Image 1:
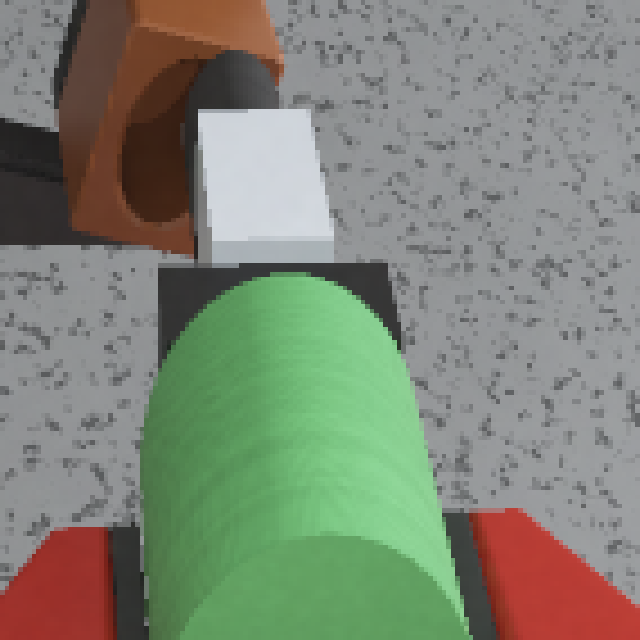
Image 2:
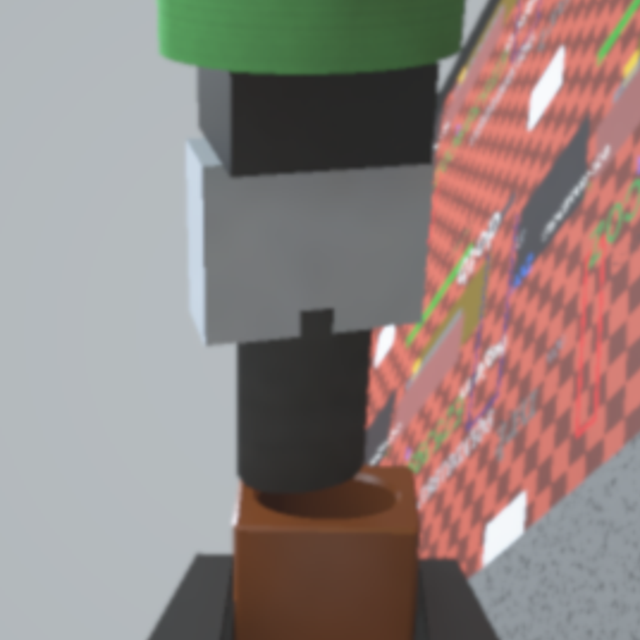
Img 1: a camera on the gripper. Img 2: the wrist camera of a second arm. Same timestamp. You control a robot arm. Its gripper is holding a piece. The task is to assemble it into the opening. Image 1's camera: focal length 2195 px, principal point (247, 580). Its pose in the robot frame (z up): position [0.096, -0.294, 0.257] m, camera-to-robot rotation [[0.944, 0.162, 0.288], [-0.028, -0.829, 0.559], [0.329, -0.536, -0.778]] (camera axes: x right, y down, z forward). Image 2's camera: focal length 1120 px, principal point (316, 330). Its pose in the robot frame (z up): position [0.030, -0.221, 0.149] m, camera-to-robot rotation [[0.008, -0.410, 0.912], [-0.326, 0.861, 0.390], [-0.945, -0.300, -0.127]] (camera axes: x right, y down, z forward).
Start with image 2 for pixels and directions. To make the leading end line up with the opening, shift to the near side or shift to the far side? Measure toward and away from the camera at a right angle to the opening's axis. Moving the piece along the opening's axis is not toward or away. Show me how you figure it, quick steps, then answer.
Image 2: leading end at (301, 471), opening at (327, 494)
Image 1: leading end at (233, 129), opening at (176, 147)
Let g be the gap along the axis, d the offset away from image 2's camera, and s the offset to the right in image 2
s ≈ -3.0 mm
In image 2 it looks 2.6 mm out along the axis: 0.84 g + 0.54 d + 0.01 s = 2.6
In image 1 it looks 5.1 mm across the axis (right is positive): 0.88 d - 0.47 s = 5.1
Solving: g = 0.4 mm, d = 4.2 mm
Final answer: near side

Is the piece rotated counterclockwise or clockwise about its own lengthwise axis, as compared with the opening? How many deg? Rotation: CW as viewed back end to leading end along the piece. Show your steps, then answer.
Across its leading end, its midline runs from (241, 479) to (359, 463)
Matched to the opening, that would run from (239, 469) to (362, 473)
So it's rolled about 17° counterclockwise
Final answer: counterclockwise, 17°

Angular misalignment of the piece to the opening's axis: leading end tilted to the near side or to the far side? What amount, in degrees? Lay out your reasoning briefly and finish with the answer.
Leading end at (301, 471)
50 mm back along its center line: (313, 45)
If it were straight, that would be at (302, 39)
The difference has a component of 5.1 px to the near side
At about 1.78 px/mm, that's 5.1 / 1.78 = 2.9 mm
Its back end leans asin(2.9 / 50) = 3° that way, so its leading end points to the far side
Final answer: far side, 3°

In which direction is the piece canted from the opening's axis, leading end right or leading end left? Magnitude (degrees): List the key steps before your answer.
Leading end at (301, 471)
50 mm back along its center line: (313, 45)
If it were straight, that would be at (302, 39)
The difference has a component of 11.3 px right
At about 10.16 px/mm, that's 11.3 / 10.16 = 1.1 mm
Its back end leans asin(1.1 / 50) = 1° that way, so its leading end points left
Final answer: left, 1°

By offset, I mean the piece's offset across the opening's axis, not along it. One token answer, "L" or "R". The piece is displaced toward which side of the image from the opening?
L

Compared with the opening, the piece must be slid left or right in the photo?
Right
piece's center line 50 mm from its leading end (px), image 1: (279, 464)
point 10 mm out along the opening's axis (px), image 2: (328, 417)
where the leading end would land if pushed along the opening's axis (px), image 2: (301, 474)
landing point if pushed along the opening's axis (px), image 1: (232, 126)
